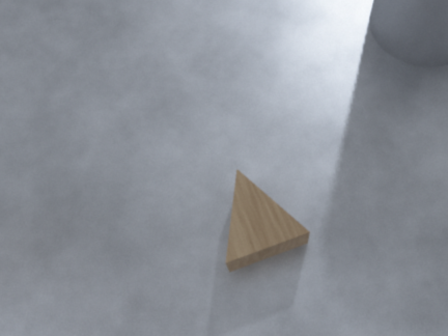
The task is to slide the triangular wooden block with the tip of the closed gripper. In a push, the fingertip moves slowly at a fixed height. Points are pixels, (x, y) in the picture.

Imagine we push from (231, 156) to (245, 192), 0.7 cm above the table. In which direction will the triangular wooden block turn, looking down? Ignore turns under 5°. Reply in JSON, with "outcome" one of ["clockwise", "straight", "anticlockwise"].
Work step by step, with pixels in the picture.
In the picture, it goes mostly down.
The center of mass is at (258, 226).
The push's line passes through the center of mass.
Pushing down, through the center of mass, slides it with almost no turn.
Answer: {"outcome": "straight"}
